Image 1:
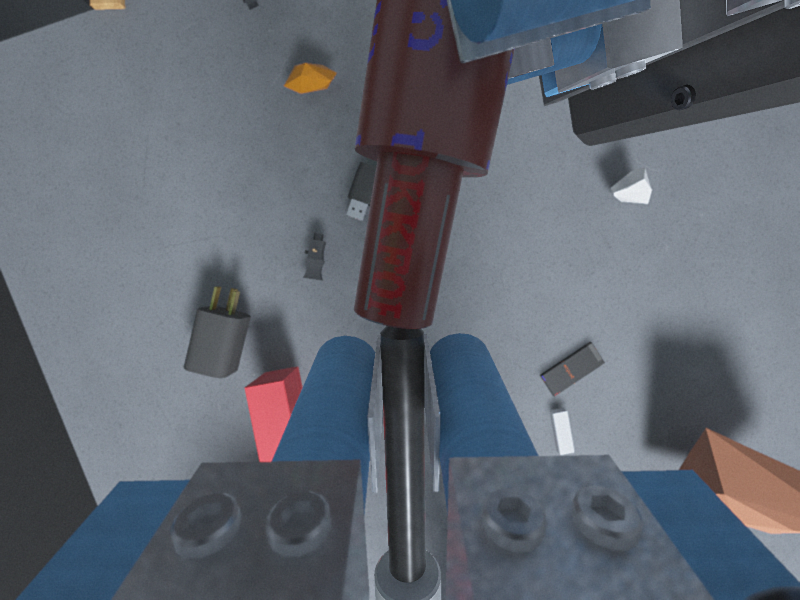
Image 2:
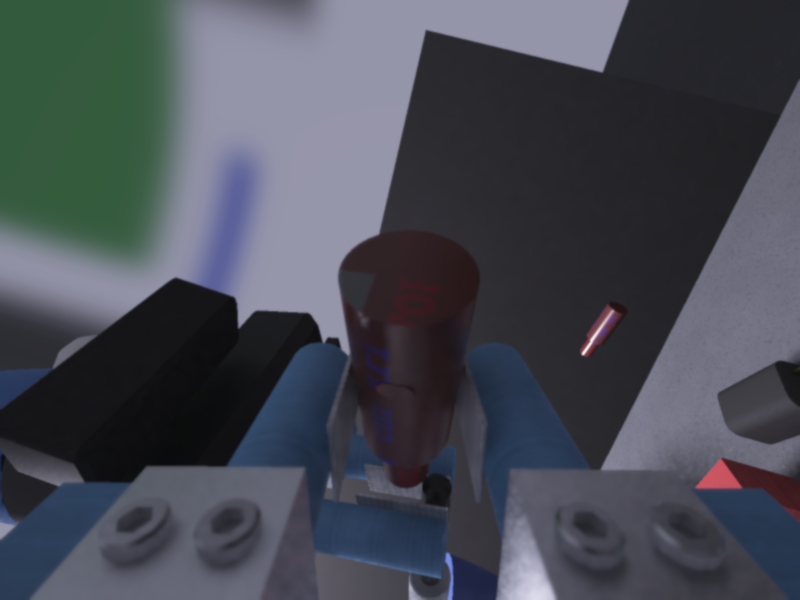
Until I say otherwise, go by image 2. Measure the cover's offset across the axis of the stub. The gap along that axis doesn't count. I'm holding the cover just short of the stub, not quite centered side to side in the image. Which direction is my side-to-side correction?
Rightward.

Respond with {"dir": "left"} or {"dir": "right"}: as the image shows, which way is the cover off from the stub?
{"dir": "left"}

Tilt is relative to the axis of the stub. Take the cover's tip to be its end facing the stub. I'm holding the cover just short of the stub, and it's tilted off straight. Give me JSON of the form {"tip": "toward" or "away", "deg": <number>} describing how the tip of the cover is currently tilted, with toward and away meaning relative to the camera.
{"tip": "away", "deg": 12}

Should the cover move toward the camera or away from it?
toward

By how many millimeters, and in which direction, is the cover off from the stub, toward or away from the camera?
2.8 mm away from the camera

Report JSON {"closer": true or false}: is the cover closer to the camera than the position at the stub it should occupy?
{"closer": false}
